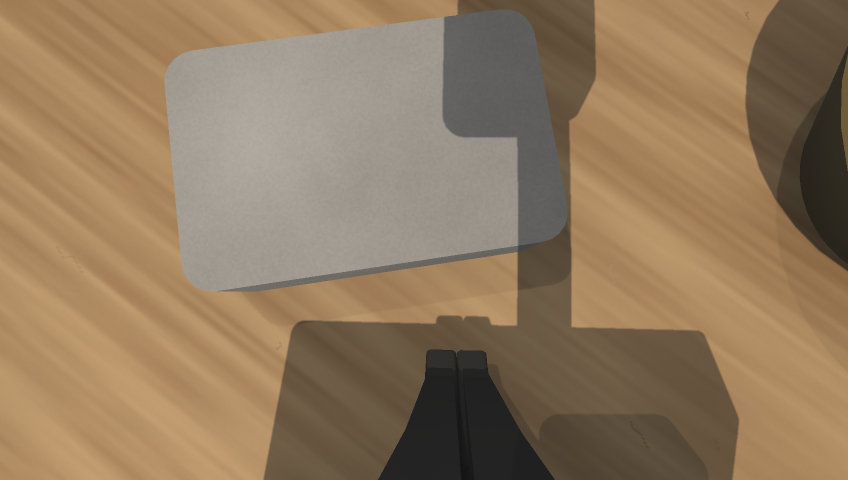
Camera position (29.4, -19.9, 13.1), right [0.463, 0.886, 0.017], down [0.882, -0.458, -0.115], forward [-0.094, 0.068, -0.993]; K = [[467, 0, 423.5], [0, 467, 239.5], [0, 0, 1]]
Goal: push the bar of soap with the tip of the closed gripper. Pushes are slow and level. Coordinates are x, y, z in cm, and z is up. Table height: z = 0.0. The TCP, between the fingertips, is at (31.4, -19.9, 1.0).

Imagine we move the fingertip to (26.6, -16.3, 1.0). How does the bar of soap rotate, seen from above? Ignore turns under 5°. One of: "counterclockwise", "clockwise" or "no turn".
counterclockwise
